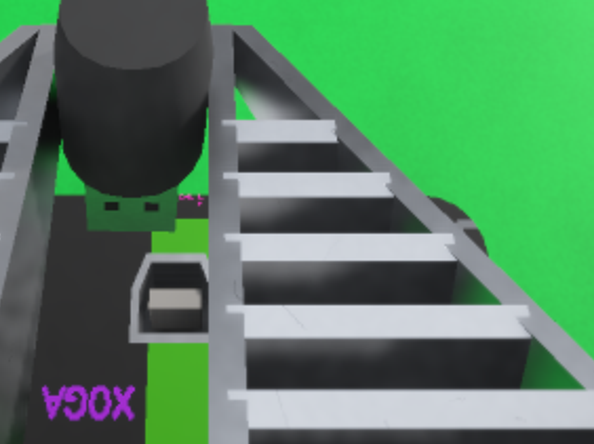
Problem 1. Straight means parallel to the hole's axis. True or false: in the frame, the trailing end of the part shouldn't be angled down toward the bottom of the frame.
False
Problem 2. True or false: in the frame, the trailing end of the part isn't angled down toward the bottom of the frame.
True
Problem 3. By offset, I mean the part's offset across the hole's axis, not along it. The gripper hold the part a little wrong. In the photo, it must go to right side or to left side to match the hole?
Right side
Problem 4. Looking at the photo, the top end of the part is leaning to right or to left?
right
